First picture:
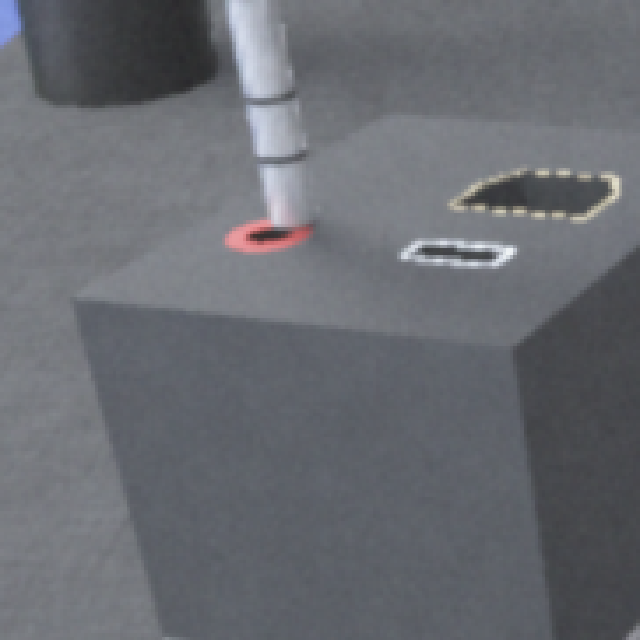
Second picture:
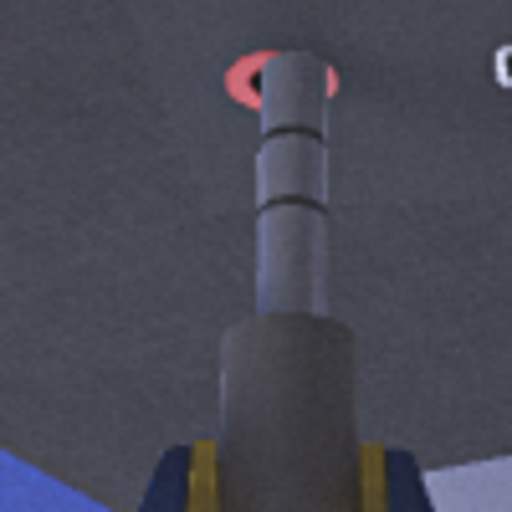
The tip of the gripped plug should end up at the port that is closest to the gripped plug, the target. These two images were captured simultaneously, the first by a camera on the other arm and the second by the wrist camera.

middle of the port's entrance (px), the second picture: [281, 82]
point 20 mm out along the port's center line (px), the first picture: [236, 78]

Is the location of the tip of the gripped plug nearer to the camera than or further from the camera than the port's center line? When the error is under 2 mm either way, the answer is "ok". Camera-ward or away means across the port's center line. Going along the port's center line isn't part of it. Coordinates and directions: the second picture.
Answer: nearer

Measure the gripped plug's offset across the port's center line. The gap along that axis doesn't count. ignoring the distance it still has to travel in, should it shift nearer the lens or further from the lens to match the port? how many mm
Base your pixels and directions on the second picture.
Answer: further from the lens, 4 mm
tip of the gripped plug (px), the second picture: [294, 61]

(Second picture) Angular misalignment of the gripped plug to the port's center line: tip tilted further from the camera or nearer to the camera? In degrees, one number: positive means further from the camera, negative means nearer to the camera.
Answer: 0
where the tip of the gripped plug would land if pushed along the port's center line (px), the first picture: [296, 227]
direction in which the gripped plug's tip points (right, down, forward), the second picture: [0.01, -0.93, 0.36]

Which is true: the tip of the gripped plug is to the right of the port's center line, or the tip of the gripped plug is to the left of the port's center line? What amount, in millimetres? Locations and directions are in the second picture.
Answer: right, 1 mm
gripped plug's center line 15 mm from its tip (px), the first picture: [273, 110]
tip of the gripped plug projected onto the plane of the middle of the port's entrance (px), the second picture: [294, 60]
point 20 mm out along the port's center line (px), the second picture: [278, 262]
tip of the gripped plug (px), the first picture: [296, 225]
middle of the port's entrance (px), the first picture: [269, 235]
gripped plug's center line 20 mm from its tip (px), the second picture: [291, 245]
